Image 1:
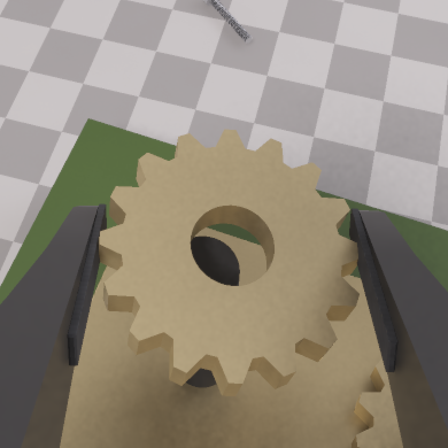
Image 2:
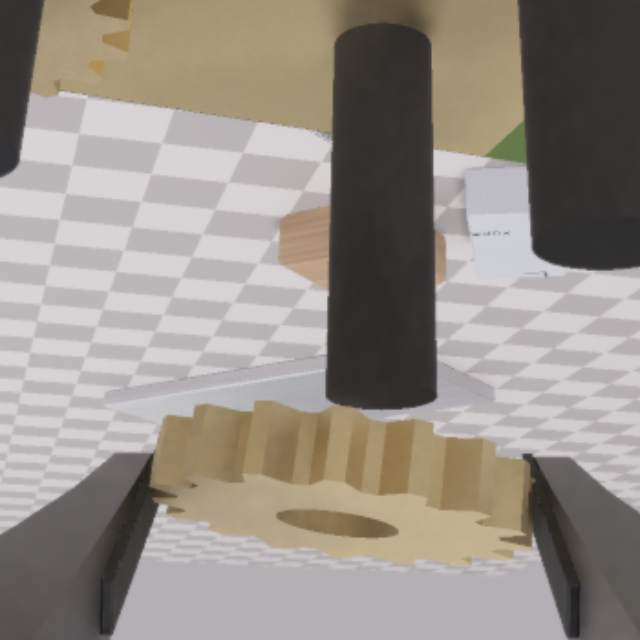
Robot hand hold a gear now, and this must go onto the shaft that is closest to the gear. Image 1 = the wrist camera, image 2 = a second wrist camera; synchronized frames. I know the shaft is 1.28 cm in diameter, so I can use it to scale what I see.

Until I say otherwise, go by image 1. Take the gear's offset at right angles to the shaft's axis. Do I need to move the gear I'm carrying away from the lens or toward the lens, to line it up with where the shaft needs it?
I need to move it away from the lens.

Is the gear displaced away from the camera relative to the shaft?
No

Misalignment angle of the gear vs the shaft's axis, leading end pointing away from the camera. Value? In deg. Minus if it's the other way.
+1

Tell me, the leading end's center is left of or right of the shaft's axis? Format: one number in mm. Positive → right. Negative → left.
+4

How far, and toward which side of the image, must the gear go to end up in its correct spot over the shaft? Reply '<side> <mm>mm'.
left 4mm
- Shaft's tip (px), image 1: (202, 270)
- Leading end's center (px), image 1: (226, 261)
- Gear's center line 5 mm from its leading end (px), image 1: (230, 249)
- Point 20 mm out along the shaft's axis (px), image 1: (202, 217)
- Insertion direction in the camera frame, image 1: [0.01, 0.62, 0.78]
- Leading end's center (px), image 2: (346, 457)
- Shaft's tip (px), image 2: (381, 396)
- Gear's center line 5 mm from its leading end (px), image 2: (339, 504)
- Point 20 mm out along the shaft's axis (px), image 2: (380, 587)
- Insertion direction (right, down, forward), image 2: [0.00, -0.86, 0.51]
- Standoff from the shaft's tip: 7 mm
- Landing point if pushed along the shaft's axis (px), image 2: (347, 393)
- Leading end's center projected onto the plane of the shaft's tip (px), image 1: (225, 278)

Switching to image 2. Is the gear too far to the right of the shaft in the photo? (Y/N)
N

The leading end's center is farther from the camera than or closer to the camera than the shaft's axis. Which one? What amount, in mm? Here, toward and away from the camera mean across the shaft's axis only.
Closer, 1 mm

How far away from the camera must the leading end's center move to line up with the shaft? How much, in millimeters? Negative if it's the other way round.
+1
